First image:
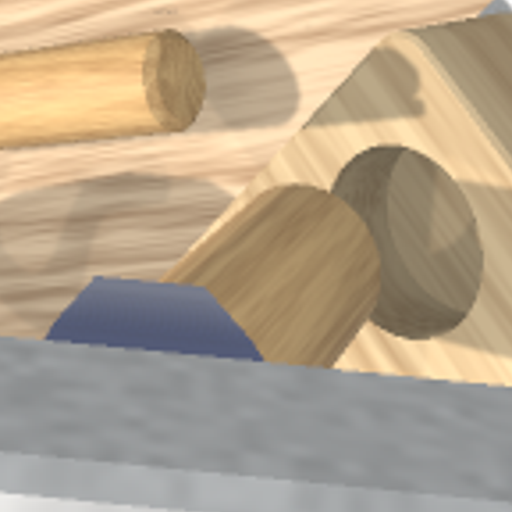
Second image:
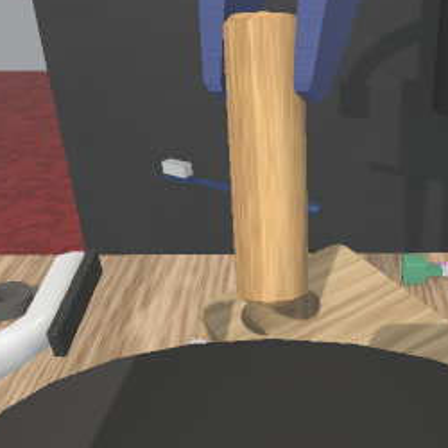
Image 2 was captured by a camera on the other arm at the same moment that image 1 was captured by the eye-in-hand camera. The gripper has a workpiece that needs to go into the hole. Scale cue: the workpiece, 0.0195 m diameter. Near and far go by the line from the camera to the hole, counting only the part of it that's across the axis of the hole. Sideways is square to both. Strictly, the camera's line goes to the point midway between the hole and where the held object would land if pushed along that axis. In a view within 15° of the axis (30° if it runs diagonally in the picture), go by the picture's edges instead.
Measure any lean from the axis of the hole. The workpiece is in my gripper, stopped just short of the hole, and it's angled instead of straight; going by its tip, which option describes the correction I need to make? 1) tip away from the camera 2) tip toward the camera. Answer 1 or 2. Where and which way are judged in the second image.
1
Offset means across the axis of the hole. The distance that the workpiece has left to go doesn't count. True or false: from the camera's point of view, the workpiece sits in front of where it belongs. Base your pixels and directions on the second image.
True
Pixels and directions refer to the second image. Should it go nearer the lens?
No
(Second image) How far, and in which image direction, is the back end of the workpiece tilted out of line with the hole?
10° to the right
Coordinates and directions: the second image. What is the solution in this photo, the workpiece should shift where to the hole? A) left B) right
B
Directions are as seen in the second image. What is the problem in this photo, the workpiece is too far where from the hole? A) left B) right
A
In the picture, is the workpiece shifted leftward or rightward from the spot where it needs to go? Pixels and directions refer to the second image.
It's shifted leftward.
